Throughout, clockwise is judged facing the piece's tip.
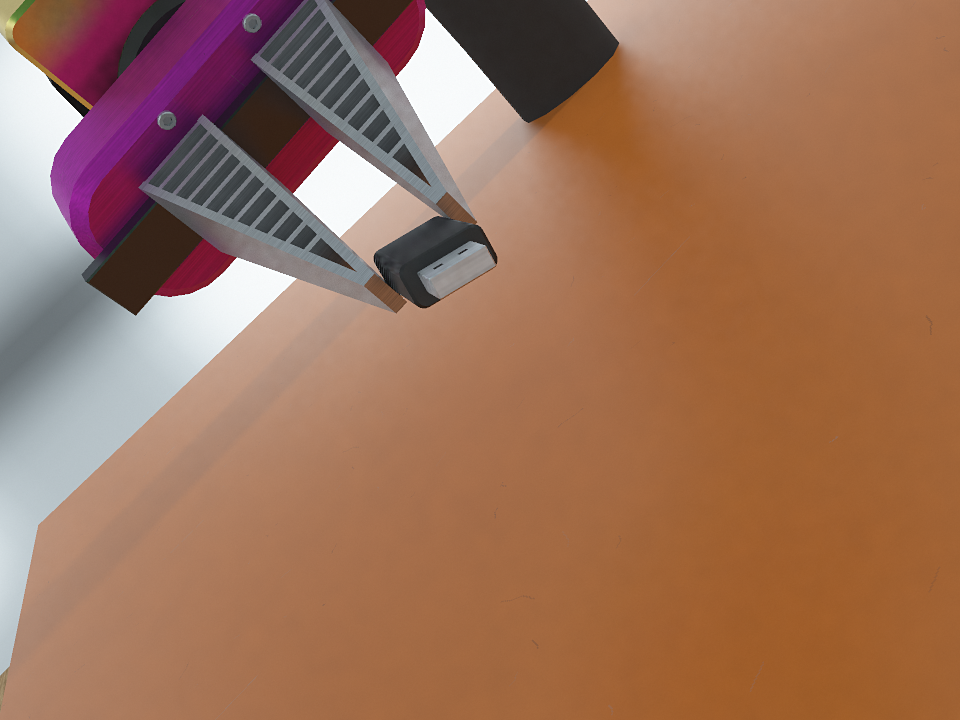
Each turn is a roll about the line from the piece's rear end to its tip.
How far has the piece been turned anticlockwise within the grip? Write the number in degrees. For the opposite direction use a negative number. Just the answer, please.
-18

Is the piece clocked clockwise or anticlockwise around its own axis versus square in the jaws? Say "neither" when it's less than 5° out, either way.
clockwise
